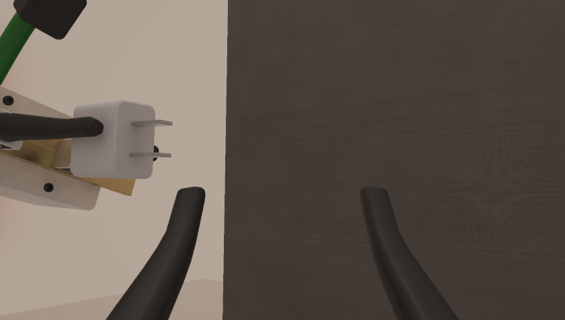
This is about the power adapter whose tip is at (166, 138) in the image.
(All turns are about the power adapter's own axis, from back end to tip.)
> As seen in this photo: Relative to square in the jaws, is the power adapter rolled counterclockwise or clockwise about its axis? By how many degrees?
Counterclockwise, 15.2 degrees
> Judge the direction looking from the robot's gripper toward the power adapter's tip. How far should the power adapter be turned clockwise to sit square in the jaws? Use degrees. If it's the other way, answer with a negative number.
-15.2
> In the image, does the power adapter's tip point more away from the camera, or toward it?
Toward
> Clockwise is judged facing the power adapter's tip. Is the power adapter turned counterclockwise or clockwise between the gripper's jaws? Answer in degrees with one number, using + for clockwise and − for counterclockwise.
-15.2
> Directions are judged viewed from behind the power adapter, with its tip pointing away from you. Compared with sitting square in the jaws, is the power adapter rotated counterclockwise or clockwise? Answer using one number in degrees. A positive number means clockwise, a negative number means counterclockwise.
15.2
